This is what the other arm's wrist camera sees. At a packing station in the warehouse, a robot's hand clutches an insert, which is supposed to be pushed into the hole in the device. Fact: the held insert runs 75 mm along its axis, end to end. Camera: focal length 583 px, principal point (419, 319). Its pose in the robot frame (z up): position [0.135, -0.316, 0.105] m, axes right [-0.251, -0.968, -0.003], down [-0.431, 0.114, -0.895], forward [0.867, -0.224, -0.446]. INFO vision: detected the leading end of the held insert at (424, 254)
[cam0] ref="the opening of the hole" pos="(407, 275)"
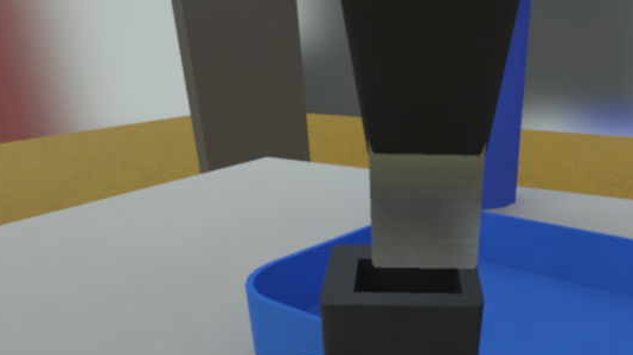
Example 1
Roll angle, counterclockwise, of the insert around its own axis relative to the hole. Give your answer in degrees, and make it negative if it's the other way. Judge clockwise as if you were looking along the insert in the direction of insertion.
-1
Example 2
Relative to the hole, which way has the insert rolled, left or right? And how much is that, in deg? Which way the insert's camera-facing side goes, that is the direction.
1° left
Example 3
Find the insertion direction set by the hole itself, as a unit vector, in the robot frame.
[0.13, 0.00, -0.99]
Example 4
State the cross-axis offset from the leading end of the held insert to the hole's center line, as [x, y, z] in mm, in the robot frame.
[6.9, 1.1, 0.9]
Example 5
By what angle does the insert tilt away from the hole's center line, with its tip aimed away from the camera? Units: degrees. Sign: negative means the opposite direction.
-2
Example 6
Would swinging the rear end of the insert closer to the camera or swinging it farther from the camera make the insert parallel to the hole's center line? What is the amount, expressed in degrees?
2° closer
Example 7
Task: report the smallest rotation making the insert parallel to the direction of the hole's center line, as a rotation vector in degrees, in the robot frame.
[0, -2, 0]
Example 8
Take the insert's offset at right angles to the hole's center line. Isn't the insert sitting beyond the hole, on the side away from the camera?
No
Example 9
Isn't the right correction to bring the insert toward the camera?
No
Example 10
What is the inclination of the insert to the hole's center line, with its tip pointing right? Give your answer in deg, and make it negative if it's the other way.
1
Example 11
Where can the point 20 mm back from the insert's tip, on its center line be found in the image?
(426, 135)
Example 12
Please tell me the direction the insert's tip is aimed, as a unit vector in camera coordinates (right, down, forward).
[-0.01, 0.85, 0.52]
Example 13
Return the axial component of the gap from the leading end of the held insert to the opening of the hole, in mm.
7.7
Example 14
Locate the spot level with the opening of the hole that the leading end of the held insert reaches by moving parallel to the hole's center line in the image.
(423, 293)
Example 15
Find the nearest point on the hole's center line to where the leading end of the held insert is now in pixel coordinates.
(408, 237)
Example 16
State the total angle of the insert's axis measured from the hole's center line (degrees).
2
